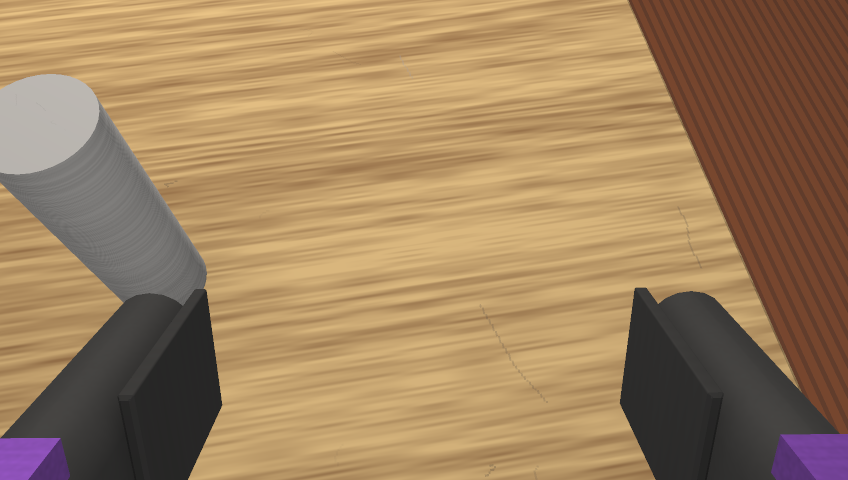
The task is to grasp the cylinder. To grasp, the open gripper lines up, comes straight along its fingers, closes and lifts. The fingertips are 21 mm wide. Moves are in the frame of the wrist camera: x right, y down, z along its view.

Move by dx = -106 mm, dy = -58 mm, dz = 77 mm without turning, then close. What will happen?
It's held firmly, and lifts cleanly.

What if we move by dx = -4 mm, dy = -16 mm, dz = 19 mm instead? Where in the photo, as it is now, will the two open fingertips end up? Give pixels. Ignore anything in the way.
(224, 244) and (570, 243)

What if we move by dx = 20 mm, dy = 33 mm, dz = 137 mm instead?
(387, 377) and (564, 377)

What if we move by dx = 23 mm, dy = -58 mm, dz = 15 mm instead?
(368, 13) and (726, 13)
